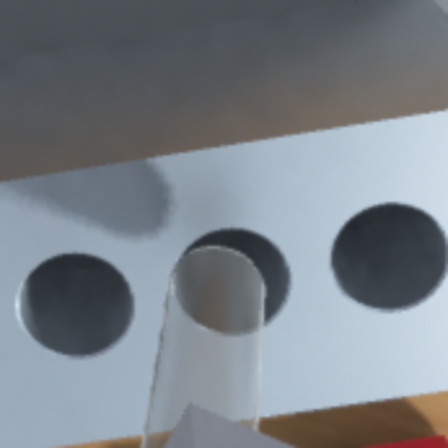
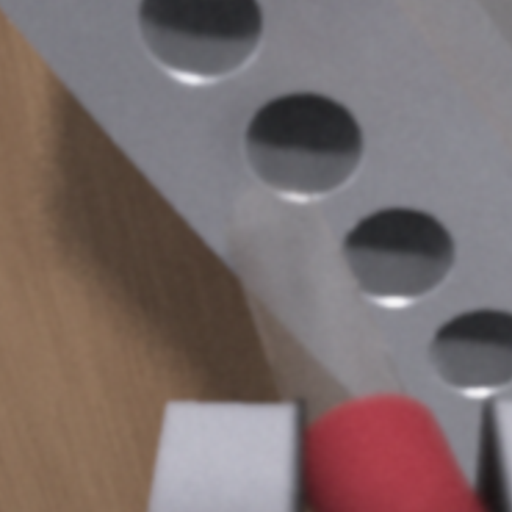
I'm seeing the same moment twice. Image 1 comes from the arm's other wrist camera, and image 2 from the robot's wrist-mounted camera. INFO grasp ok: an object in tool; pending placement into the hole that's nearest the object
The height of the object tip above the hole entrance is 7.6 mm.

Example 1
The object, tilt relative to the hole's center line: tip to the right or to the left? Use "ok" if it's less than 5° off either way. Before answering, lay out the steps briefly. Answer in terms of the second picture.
Tip at (271, 219)
30 mm back along its center line: (359, 431)
If it were straight, that would be at (254, 433)
The difference has a component of 104.9 px to the right
At about 13.41 px/mm, that's 104.9 / 13.41 = 7.8 mm
Its back end leans asin(7.8 / 30) = 15° that way, so its tip points to the left
=> left
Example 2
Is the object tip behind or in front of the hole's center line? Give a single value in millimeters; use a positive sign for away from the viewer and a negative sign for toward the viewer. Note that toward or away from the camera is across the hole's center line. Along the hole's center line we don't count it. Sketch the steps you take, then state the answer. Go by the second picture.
The second picture: tip at (271, 219), hole at (303, 147)
The first picture: tip at (217, 280), hole at (231, 282)
Let g be the gap along the axis, d the offset away from the second picture's camera, and s the offset to the right in the second picture
s ≈ -2.7 mm
In the second picture it looks 7.1 mm out along the axis: 0.49 g + 0.87 d + 0.02 s = 7.1
In the first picture it looks -0.4 mm out along the axis: 0.47 g - 0.56 d + 0.68 s = -0.4
Solving: g = 7.7 mm, d = 3.9 mm
=> 3.9
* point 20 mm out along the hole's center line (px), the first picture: (249, 393)
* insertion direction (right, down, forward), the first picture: [0.02, -0.24, 0.97]
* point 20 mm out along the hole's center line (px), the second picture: (298, 261)
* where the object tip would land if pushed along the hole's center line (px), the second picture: (274, 178)
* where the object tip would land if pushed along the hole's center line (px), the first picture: (212, 245)
